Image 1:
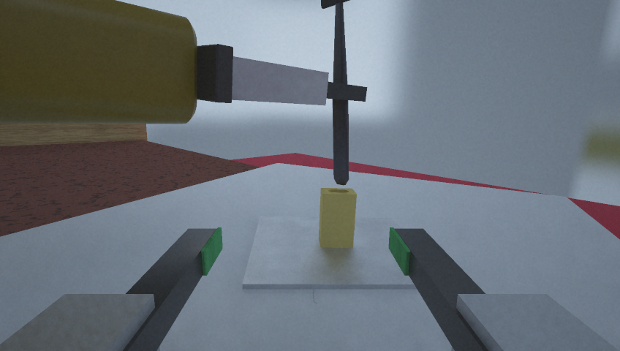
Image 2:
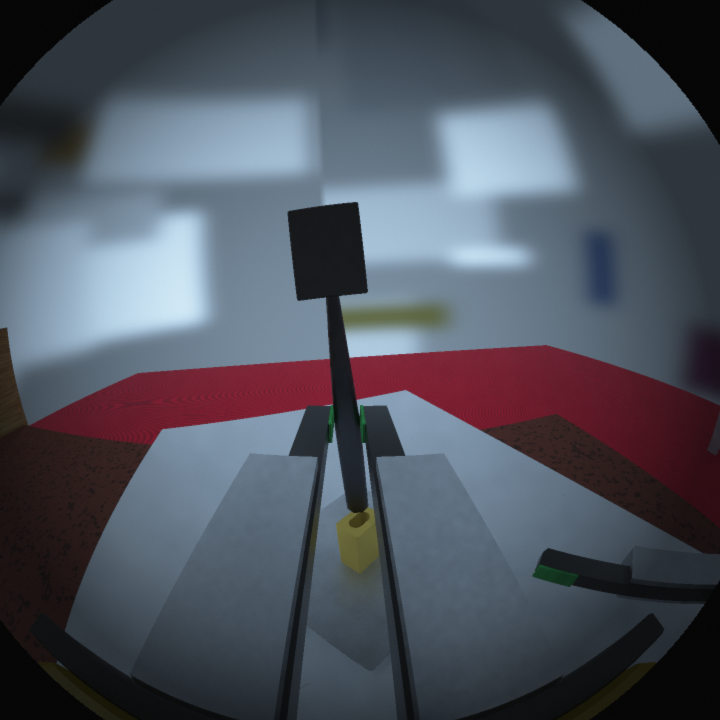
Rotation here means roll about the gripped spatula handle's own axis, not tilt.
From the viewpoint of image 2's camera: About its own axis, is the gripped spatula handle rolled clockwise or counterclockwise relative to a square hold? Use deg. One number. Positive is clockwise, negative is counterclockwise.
1
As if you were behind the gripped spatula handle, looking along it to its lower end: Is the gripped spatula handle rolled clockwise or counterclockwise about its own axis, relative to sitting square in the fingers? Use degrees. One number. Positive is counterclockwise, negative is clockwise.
-1
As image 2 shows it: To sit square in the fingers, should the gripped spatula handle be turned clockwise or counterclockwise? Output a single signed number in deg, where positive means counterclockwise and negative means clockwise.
1
